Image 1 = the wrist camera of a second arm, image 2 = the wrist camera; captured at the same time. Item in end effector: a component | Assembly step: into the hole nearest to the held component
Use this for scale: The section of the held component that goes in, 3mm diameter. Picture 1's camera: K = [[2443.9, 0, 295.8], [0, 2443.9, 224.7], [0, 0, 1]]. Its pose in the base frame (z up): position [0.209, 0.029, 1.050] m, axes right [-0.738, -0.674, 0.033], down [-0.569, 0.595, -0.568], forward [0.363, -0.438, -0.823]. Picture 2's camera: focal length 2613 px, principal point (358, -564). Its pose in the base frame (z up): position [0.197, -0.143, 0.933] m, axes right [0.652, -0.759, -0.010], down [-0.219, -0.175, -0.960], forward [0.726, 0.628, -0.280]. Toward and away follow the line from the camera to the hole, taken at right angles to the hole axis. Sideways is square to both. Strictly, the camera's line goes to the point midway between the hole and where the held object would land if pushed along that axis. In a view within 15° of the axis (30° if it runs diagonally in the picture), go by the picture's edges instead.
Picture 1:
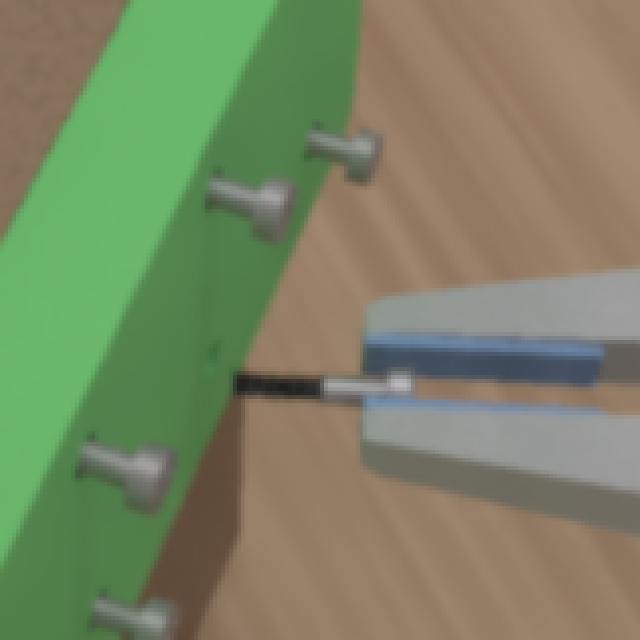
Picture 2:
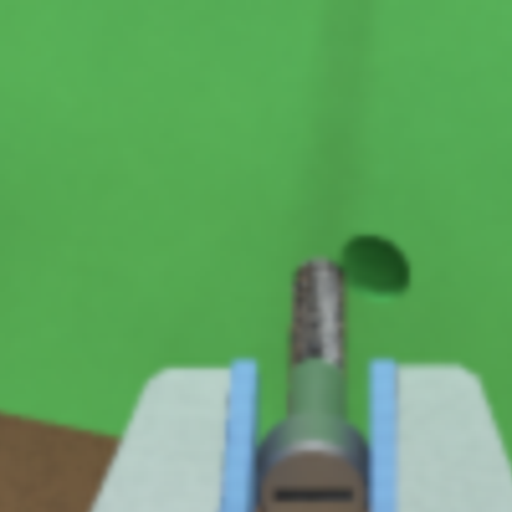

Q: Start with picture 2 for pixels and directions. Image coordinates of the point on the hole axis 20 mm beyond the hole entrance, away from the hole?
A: (246, 498)
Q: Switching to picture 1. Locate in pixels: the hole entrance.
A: (211, 360)
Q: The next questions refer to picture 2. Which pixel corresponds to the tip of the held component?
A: (319, 279)
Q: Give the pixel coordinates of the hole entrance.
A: (374, 268)
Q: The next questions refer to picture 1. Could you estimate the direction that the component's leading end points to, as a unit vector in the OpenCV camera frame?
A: [-1.00, -0.06, -0.02]
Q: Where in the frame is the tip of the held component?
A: (230, 384)
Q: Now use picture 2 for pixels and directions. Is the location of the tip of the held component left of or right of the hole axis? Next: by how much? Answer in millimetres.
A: left, 2 mm
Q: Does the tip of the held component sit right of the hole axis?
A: no
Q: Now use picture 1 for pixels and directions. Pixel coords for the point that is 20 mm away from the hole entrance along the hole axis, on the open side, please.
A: (408, 425)
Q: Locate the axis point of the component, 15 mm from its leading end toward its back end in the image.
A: (387, 392)
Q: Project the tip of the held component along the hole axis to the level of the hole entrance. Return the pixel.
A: (203, 375)
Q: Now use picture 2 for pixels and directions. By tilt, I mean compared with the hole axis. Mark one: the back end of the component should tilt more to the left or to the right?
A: left
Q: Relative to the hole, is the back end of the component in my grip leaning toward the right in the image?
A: Yes
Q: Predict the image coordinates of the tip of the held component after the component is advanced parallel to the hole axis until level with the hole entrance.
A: (336, 250)
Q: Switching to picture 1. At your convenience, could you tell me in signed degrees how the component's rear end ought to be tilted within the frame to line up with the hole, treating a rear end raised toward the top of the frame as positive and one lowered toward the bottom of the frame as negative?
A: -15°
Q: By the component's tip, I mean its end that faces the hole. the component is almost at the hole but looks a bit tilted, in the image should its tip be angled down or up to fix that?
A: its tip should be angled up.
